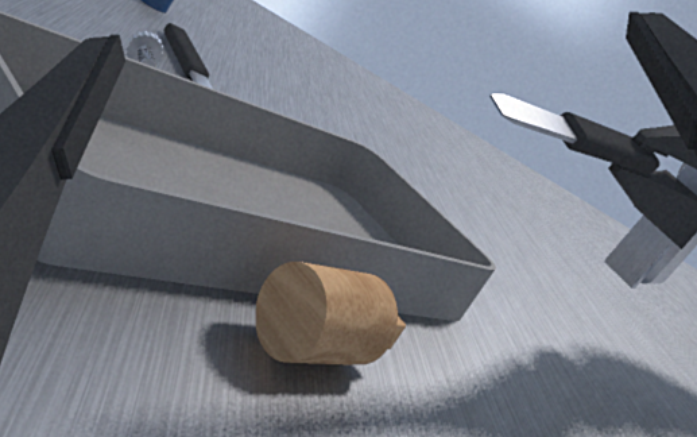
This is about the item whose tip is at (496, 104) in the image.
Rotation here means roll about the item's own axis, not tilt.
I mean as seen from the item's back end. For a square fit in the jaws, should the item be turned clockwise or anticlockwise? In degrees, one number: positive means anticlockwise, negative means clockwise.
-14
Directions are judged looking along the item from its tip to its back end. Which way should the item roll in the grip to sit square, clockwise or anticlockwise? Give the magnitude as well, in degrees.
Anticlockwise, 14°
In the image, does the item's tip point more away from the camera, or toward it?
Toward
